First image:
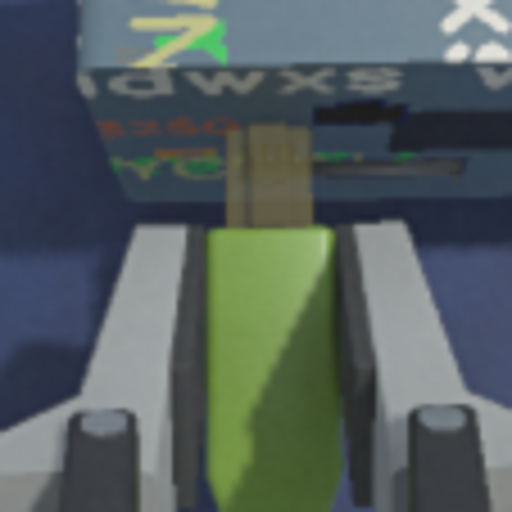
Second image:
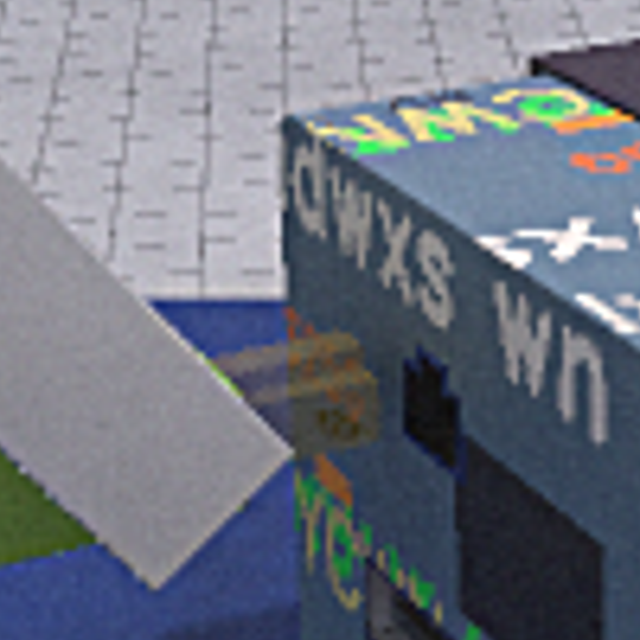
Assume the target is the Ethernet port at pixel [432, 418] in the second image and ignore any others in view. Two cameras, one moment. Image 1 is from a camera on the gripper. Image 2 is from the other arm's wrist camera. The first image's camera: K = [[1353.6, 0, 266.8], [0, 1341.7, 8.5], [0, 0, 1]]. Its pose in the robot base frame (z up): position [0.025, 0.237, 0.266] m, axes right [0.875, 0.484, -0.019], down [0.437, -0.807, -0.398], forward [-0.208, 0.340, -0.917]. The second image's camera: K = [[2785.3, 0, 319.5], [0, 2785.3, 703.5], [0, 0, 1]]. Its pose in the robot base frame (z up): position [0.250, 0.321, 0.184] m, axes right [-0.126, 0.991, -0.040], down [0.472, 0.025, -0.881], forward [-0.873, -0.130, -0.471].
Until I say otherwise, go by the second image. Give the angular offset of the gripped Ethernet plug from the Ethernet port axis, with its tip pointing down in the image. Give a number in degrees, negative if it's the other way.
-2

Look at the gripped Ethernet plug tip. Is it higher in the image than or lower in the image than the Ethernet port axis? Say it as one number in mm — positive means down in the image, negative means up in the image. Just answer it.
-4

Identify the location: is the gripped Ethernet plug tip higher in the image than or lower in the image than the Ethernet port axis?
higher

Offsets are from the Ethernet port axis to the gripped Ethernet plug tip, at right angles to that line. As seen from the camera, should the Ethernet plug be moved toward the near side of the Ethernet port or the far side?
near

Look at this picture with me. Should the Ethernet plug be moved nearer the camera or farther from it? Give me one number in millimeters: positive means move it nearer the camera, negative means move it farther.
+12 mm
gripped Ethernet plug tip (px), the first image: (268, 134)
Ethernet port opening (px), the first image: (359, 115)
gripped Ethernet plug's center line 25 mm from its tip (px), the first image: (271, 310)
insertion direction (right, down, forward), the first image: [-0.01, -0.92, 0.40]
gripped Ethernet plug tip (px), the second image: (357, 389)
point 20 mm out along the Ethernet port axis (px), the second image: (236, 456)
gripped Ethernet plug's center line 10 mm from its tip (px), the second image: (263, 410)
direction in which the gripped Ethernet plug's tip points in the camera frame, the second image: [0.92, -0.24, 0.31]
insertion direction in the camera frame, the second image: [0.92, -0.21, 0.32]
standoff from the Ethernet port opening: 2 mm
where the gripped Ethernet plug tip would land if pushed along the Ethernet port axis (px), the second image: (377, 385)
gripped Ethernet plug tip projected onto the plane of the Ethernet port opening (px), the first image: (267, 119)

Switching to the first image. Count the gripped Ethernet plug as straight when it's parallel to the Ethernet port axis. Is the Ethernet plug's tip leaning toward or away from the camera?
It's leaning toward the camera.
